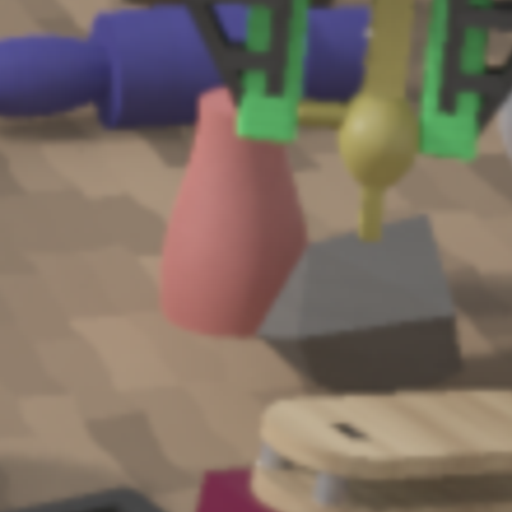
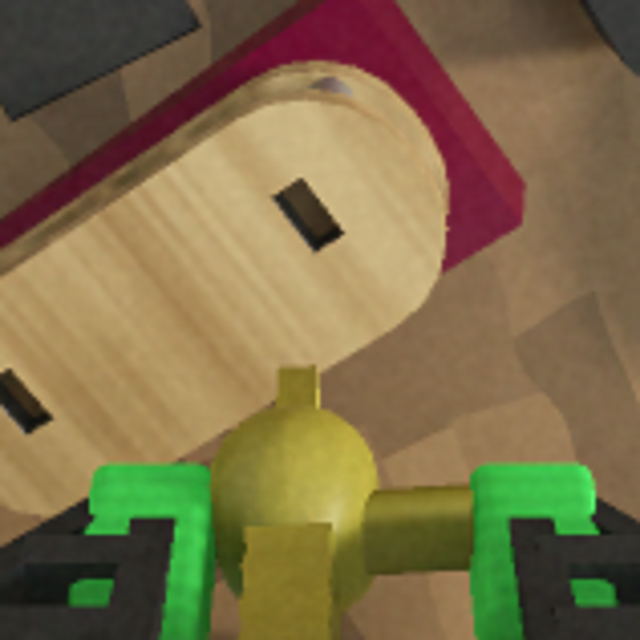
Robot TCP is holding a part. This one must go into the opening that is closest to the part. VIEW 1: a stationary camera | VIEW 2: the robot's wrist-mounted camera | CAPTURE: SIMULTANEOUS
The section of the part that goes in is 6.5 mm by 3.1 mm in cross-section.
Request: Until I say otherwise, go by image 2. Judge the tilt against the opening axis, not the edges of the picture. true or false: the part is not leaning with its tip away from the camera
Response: true
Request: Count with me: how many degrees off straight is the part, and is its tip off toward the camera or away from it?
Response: 4 degrees, toward the camera.
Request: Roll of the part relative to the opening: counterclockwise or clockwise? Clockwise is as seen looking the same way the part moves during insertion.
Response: clockwise
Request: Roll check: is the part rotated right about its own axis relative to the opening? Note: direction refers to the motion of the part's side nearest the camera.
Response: yes
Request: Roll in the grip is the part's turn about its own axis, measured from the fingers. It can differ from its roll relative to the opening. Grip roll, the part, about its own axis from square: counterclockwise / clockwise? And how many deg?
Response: counterclockwise, 5°
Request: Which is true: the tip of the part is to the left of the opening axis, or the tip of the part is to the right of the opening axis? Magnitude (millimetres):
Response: right, 2.8 mm
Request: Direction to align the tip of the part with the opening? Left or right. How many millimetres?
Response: left, 2.8 mm
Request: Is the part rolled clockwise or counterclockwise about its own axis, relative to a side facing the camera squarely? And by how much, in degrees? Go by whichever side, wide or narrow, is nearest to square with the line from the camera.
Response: counterclockwise, 7°
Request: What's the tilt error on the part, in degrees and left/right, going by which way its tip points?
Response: 5° left
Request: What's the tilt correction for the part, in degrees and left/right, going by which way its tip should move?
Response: 5° right
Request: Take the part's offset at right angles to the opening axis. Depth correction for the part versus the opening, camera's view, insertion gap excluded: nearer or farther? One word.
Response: nearer
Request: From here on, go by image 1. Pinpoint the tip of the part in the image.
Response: [368, 237]
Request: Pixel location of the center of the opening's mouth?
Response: [348, 431]
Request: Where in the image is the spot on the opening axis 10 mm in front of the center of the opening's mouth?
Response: [359, 370]
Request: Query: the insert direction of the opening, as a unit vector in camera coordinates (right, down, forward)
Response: [-0.17, 0.97, 0.19]
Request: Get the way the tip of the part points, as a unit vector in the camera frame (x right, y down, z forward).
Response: [-0.10, 0.99, 0.11]
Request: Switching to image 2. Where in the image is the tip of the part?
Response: [301, 398]
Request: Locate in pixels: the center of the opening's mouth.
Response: [308, 215]
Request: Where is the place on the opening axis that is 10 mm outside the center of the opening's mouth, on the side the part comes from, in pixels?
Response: [298, 258]
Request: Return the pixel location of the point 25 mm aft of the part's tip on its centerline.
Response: [293, 595]
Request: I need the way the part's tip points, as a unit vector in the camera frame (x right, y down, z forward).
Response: [0.00, -0.50, 0.86]
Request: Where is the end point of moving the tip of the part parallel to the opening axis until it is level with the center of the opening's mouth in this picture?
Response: [330, 249]
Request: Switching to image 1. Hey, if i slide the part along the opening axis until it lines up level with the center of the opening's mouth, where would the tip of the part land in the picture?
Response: [335, 421]
